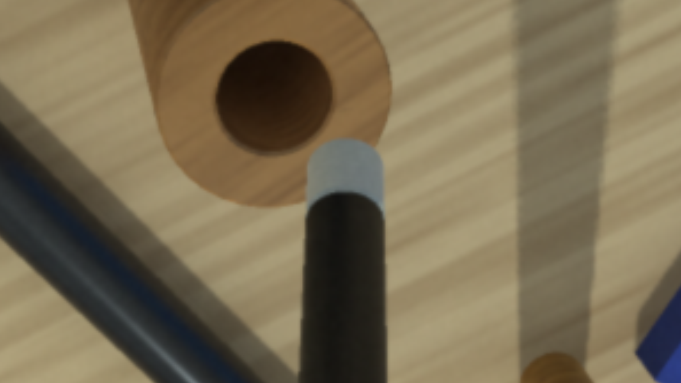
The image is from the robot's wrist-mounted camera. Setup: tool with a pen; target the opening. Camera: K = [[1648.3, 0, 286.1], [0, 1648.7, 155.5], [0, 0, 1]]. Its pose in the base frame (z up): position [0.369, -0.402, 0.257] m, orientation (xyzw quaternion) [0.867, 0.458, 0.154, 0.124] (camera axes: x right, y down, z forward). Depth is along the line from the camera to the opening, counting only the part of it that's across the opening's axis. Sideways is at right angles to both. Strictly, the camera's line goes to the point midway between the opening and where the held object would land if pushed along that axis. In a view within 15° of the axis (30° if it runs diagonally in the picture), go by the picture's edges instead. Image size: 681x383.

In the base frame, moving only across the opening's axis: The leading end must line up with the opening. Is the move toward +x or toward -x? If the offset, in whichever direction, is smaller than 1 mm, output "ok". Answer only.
-x

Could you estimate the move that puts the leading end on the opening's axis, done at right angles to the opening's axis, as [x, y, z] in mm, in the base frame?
[-3.4, -3.5, 0.0]

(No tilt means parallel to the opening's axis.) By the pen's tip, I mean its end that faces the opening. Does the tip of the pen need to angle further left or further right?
Further left

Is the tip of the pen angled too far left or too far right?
Too far right

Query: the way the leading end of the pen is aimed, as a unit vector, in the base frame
[-0.13, 0.30, -0.95]

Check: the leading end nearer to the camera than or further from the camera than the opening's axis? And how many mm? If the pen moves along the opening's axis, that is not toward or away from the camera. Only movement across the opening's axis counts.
further, 2.9 mm

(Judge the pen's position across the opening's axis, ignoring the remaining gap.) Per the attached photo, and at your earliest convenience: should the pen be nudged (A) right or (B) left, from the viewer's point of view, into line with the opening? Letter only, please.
B

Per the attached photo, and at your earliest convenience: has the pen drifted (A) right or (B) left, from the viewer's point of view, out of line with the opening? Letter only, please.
A

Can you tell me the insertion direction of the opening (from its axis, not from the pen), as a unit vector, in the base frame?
[0.00, 0.00, -1.00]

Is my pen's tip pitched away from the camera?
No.

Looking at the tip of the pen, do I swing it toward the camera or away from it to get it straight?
Away

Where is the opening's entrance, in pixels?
(275, 97)

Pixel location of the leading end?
(345, 163)

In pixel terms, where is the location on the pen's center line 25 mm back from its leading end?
(343, 320)

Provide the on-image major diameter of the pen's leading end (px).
57 px

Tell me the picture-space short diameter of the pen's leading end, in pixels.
46 px

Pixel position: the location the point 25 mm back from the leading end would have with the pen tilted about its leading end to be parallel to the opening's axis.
(395, 259)

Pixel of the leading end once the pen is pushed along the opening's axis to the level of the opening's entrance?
(314, 104)
